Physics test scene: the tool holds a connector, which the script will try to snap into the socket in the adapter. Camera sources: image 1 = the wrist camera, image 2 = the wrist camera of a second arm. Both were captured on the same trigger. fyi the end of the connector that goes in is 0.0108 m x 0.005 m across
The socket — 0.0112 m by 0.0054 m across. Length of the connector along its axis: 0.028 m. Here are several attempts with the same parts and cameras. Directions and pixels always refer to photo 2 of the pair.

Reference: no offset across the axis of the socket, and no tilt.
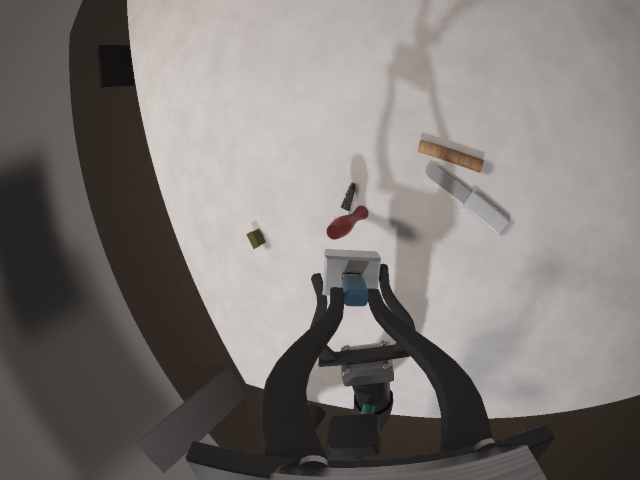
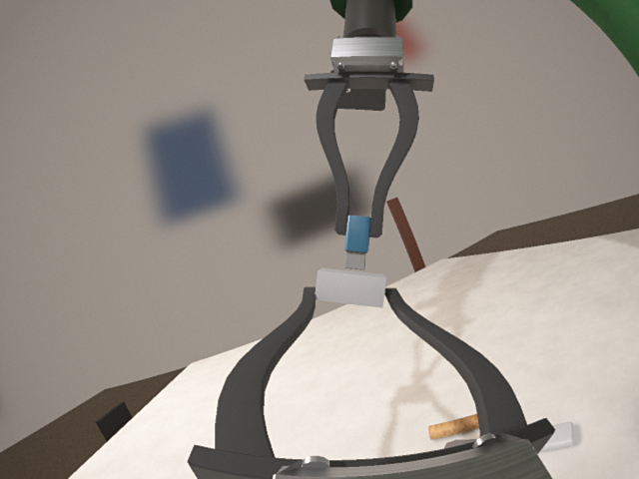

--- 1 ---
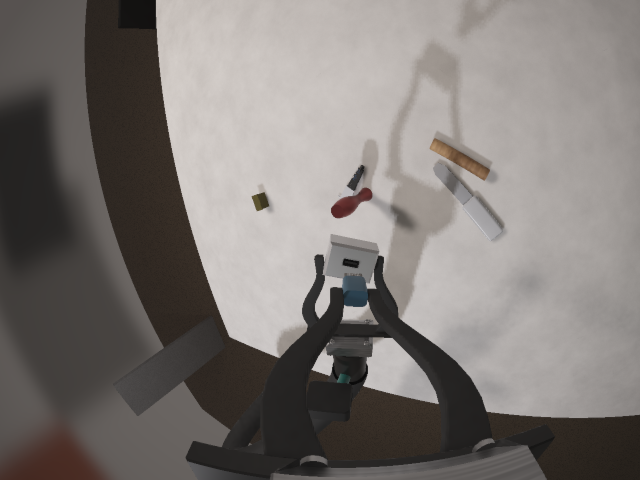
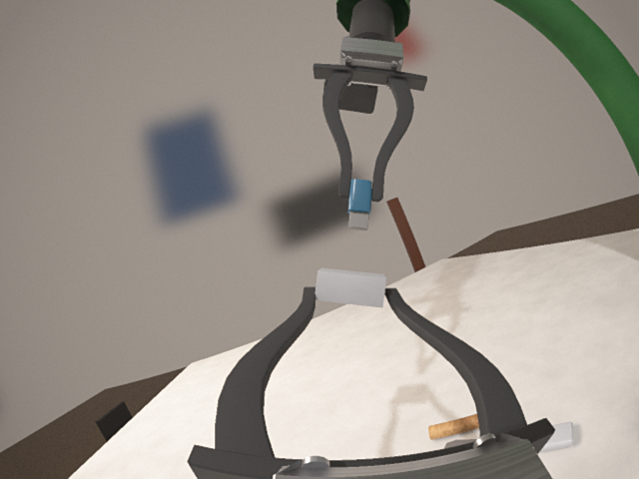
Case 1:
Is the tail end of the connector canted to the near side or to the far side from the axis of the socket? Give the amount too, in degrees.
far side, 6°
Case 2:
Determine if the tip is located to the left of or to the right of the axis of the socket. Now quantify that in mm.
left, 0.3 mm
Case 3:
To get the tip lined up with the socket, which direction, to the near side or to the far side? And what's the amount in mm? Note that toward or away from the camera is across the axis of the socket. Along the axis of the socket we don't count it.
near side, 2.7 mm
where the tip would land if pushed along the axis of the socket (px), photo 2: [353, 271]
